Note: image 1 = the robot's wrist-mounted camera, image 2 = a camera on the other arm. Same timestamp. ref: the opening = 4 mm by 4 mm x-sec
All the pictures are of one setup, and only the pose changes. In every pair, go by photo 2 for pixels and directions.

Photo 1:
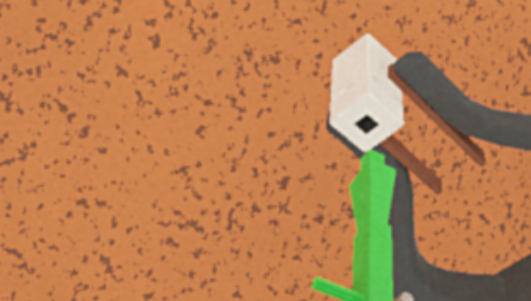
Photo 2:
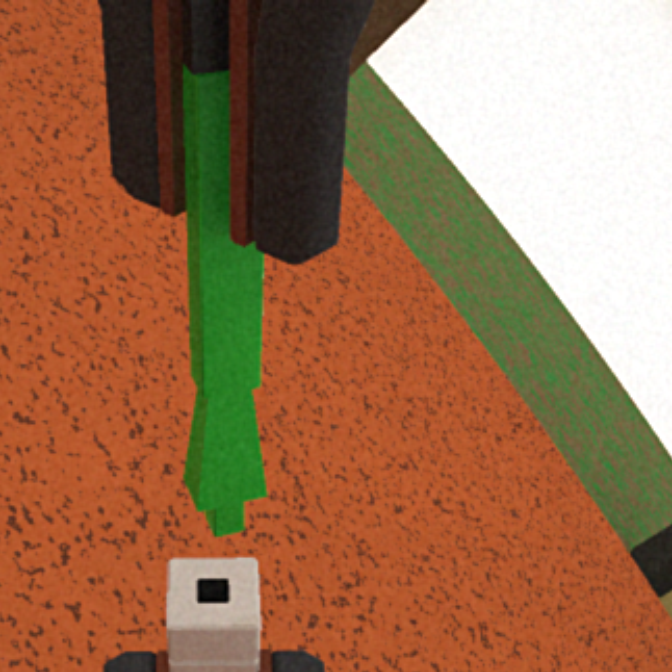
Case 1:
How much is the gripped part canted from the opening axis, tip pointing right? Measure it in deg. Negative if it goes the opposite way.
0
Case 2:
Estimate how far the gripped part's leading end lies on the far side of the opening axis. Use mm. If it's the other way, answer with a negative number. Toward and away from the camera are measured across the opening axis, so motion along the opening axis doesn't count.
0.0
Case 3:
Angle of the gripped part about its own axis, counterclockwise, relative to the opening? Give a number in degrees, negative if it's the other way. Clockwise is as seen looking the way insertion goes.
17
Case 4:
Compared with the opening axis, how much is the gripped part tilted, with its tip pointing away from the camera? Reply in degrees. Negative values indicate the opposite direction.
-1
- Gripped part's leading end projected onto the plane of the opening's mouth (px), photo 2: (224,591)
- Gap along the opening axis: 11.9 mm

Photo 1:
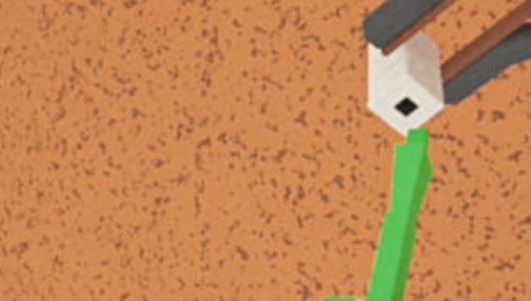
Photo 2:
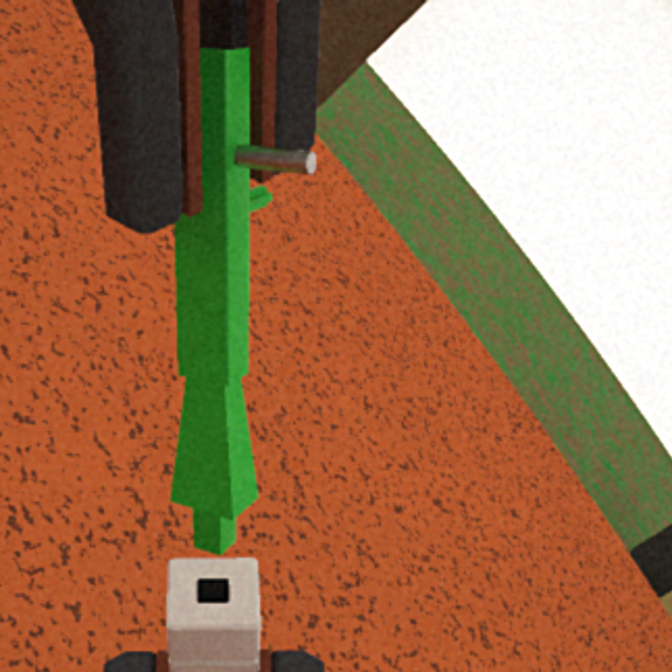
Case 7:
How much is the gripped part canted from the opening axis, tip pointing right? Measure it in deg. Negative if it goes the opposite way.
0
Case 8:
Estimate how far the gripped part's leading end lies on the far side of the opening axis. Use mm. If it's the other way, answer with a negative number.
-3.0
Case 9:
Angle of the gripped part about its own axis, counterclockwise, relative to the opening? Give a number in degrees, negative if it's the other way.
-31
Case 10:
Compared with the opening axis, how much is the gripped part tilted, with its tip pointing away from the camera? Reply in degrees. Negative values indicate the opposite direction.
-15
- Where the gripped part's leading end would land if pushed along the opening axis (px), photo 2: (215,610)
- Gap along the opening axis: 11.7 mm

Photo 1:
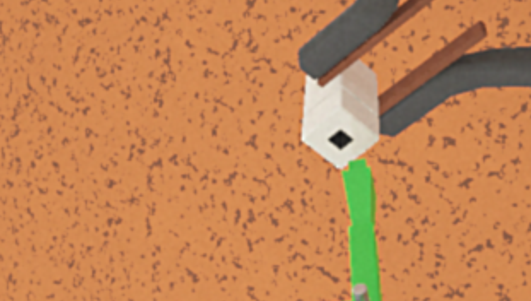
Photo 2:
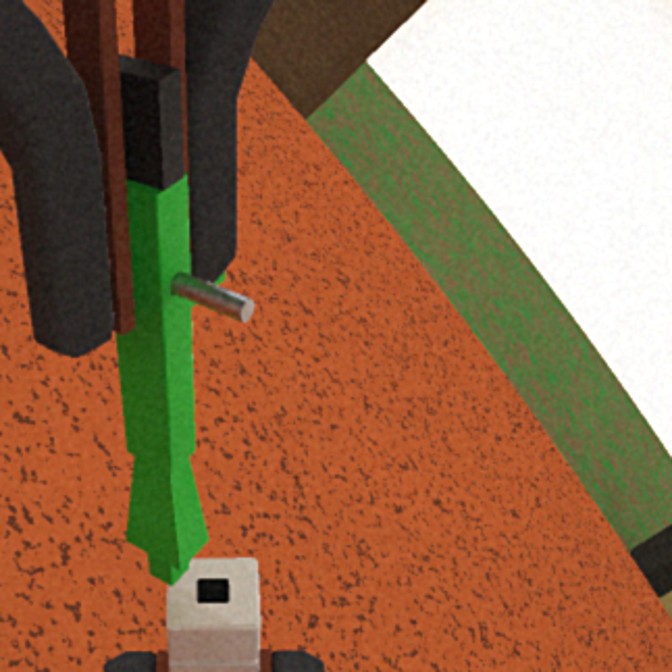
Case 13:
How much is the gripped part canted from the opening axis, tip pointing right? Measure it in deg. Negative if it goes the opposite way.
0
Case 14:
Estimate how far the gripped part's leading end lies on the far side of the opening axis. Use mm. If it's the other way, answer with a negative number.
0.5
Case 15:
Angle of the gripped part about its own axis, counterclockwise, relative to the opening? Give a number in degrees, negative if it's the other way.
-35
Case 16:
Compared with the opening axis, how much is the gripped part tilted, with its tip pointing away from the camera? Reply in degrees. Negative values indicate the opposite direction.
3
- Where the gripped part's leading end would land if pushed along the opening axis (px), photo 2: (170,589)
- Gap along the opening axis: 3.4 mm

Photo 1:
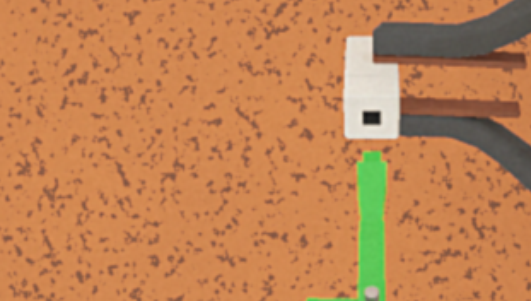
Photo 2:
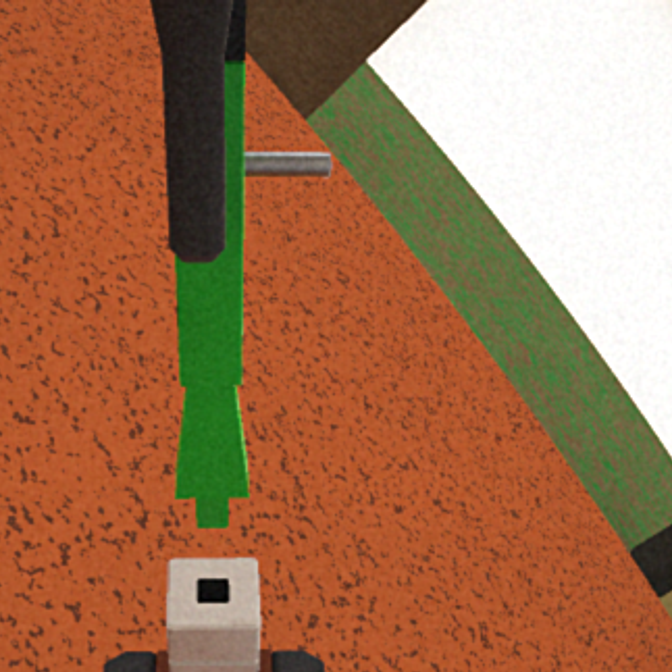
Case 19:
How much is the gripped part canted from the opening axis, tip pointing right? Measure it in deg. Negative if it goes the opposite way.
0
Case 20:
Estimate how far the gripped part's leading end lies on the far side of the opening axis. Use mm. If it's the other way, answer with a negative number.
0.0
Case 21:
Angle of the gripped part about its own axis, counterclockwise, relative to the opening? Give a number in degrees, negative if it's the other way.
0
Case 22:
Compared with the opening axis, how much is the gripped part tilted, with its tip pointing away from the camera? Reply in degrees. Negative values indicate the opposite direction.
0
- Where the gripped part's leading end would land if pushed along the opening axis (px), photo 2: (213,590)
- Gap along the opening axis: 13.0 mm

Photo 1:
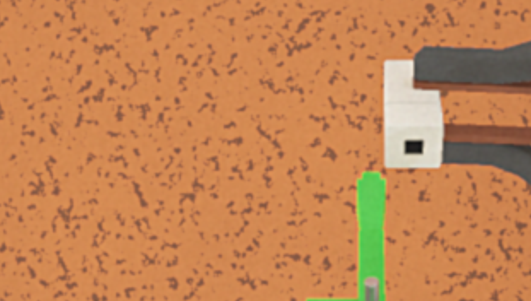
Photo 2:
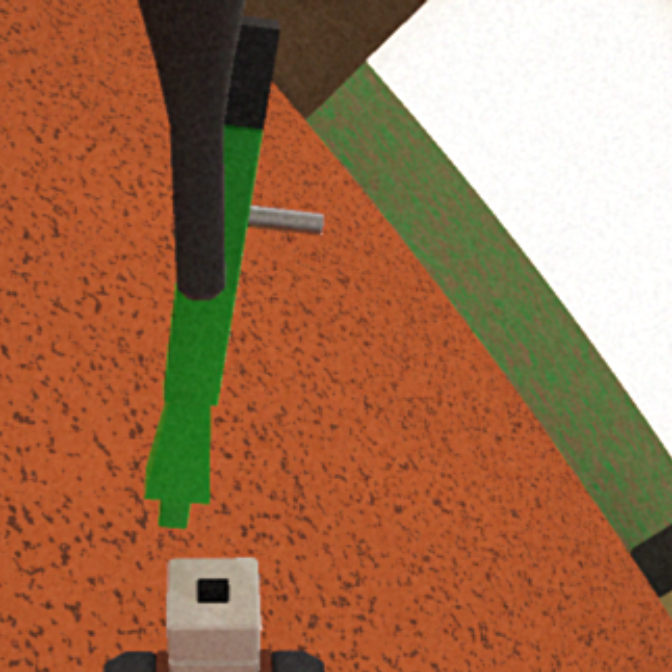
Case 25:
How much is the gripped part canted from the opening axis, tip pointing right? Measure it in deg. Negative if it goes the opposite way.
-8
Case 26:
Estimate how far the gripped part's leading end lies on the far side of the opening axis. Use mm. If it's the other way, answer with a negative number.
8.6
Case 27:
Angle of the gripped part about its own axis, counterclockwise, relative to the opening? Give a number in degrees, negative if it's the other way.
0
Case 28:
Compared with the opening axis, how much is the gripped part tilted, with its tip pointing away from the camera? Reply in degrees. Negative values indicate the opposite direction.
0
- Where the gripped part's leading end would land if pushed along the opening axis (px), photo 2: (174,540)
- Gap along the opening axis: 4.0 mm

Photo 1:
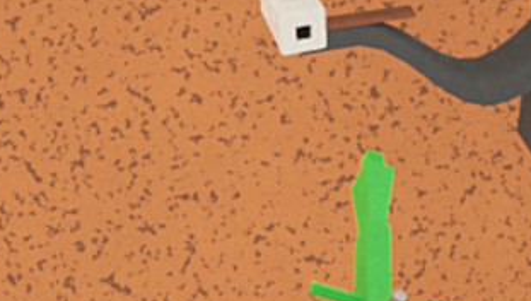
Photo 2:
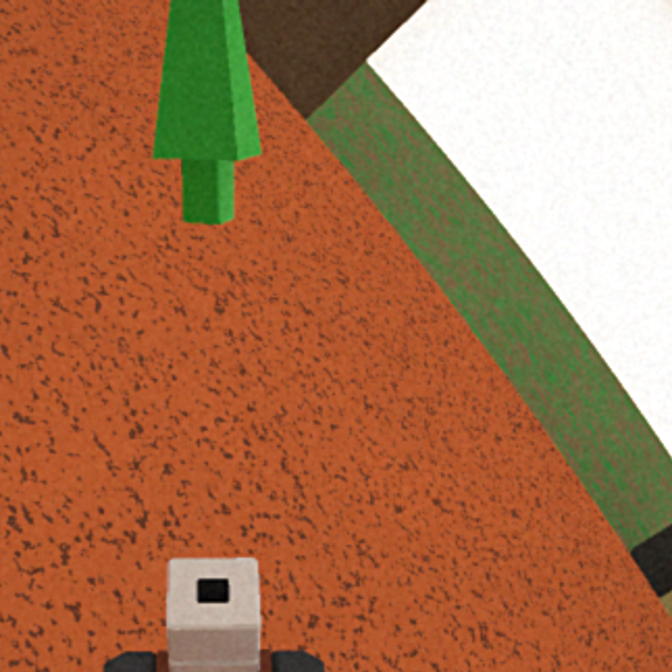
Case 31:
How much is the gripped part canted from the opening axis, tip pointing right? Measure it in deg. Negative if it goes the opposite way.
0
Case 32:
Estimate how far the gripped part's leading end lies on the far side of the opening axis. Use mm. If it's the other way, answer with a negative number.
-0.2
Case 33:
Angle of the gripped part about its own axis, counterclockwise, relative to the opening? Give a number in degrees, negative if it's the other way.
-23
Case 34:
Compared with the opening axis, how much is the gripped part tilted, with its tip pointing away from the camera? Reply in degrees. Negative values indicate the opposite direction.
-19
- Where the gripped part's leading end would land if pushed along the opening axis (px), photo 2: (213,591)
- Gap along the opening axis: 50.6 mm
